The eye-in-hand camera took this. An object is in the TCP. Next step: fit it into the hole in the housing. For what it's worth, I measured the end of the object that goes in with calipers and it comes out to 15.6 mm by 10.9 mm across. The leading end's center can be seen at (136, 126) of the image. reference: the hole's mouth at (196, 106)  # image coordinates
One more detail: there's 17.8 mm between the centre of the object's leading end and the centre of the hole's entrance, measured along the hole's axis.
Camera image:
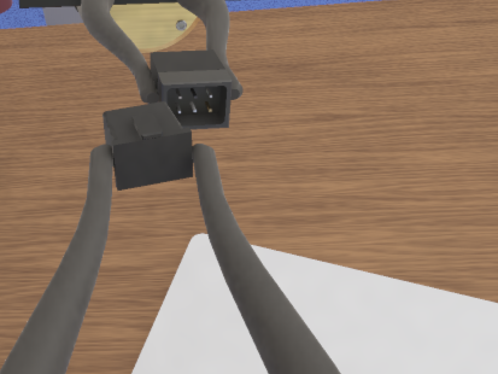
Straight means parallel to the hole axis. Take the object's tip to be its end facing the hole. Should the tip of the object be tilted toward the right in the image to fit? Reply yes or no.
yes
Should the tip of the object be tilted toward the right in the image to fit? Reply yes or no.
yes
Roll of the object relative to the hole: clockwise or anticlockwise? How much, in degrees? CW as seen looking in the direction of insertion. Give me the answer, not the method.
Anticlockwise, 4°
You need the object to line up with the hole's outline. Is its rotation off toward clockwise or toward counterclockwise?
It's off toward counterclockwise.
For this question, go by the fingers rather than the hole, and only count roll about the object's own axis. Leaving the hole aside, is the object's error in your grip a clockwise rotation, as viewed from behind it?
No
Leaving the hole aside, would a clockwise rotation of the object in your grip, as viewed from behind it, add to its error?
No
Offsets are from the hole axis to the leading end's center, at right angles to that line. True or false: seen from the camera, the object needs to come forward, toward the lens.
False
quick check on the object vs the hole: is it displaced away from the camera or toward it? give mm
toward the camera, 9.7 mm
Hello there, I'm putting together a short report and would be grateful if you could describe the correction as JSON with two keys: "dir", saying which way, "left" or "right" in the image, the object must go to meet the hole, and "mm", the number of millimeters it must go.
{"dir": "right", "mm": 16.0}
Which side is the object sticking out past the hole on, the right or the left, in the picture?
left
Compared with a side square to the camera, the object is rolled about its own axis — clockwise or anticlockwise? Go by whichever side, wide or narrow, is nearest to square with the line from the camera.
Clockwise
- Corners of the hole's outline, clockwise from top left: (167, 88), (227, 85), (224, 124), (166, 127)
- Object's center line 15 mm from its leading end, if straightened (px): (143, 157)
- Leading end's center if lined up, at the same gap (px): (210, 137)
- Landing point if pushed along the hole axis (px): (128, 95)
